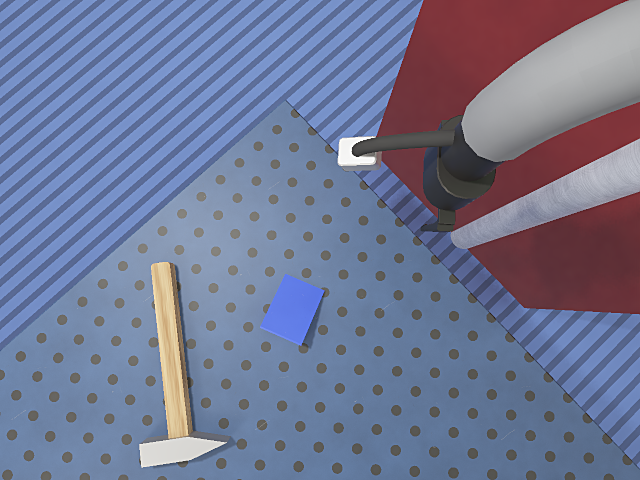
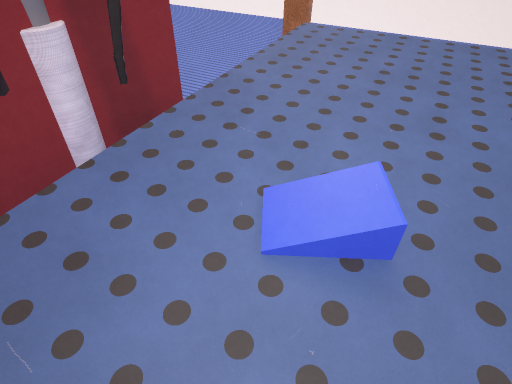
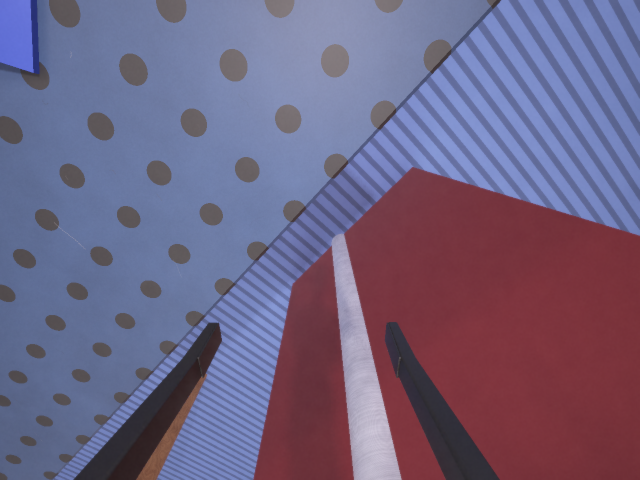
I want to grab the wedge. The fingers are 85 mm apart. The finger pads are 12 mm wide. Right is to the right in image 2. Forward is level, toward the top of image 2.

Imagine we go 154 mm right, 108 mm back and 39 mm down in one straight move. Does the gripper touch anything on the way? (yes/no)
yes
